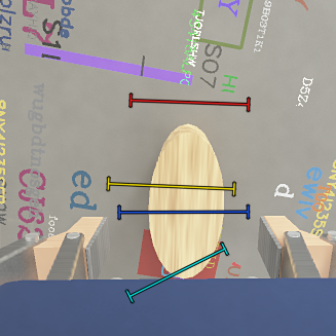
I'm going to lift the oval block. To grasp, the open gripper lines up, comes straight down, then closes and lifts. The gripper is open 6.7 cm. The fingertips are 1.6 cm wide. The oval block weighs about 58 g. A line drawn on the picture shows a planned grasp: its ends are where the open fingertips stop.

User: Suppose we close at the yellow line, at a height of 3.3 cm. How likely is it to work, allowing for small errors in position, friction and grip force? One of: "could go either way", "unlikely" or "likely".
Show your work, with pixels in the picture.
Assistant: Open fingertips: (108, 183) and (234, 189)
Way in: clear.
The fingers overlap it by 0.3 cm from their tips.
Width at the pads: 3.9 cm
Once gripped, the pads press on it head-on.
Weight: about 58 g
Center of mass: (186, 199), 1.3 cm horizontally from the middle of where it's gripped
The pads can hold that.
Answer: likely
